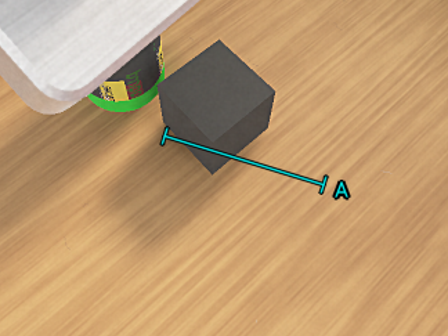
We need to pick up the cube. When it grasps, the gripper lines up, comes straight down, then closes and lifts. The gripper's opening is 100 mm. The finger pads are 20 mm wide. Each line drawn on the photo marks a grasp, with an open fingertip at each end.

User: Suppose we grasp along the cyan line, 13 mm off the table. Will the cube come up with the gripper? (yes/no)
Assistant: no
